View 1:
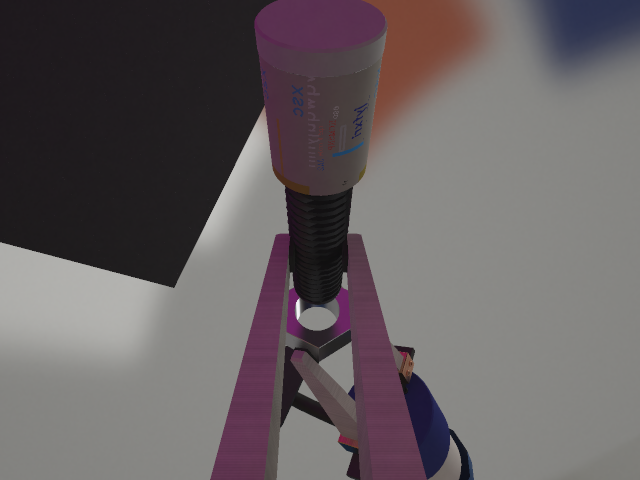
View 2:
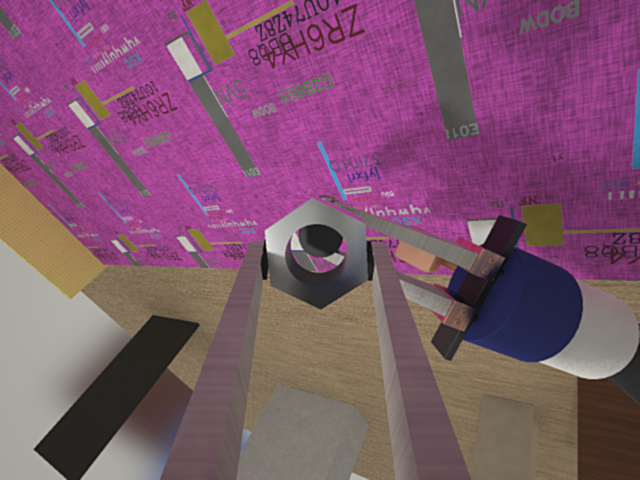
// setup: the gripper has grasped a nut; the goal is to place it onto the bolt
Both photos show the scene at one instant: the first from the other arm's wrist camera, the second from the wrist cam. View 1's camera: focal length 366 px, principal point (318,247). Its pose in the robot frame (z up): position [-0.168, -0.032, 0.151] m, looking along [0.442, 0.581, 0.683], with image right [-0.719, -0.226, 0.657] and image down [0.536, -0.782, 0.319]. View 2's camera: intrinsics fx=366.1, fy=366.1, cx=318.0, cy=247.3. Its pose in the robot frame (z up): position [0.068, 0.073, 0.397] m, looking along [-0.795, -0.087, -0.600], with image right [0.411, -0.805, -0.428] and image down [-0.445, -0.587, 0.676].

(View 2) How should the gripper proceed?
It's lined up and straight, so slide it straight on.
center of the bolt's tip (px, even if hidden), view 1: (317,284)
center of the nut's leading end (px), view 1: (317,309)
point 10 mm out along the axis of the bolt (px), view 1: (317,294)
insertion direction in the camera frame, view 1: [0.01, -0.60, -0.80]
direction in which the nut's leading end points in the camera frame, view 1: [0.00, -0.60, -0.80]
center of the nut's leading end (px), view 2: (318,245)
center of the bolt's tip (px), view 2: (320,236)
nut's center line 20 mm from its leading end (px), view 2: (316,255)
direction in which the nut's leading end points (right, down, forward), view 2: [0.04, -0.20, 0.98]
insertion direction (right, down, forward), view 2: [0.03, -0.19, 0.98]
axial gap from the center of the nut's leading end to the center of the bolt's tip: 27.1 mm
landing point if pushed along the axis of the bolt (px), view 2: (320,235)
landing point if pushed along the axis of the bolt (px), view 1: (317,284)
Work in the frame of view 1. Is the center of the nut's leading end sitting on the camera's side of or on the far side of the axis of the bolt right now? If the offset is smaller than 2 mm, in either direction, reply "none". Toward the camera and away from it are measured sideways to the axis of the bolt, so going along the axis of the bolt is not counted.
none
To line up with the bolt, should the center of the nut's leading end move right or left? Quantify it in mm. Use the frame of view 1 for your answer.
right, 0.2 mm
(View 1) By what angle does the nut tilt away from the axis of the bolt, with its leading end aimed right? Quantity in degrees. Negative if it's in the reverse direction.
-0.4
